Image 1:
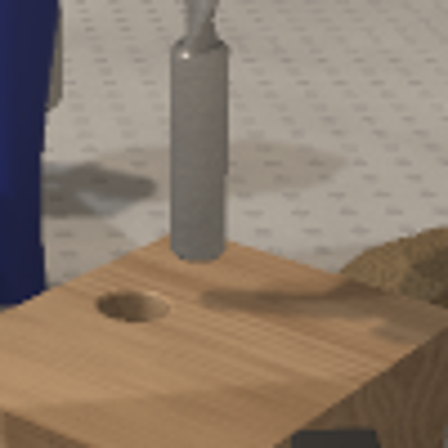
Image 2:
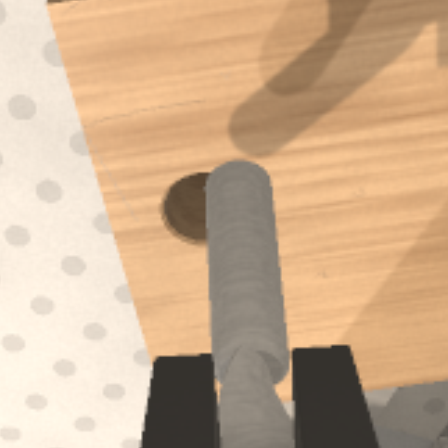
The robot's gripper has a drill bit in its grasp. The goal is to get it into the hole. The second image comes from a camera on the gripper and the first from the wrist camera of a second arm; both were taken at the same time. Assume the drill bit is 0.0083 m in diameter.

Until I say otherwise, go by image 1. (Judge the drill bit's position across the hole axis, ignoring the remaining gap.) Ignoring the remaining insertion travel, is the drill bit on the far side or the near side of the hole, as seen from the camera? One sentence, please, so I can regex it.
It is on the far side.

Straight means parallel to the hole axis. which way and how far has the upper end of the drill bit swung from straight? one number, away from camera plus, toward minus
-4°

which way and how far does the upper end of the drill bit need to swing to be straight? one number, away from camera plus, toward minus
+4°

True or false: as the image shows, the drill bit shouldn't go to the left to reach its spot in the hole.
False

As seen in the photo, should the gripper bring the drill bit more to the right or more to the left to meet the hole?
It should bring it more to the left.

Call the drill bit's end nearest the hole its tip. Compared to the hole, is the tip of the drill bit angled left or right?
Right.

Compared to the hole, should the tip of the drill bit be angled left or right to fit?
Left.

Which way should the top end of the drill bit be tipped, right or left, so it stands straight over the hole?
It should be tipped right.
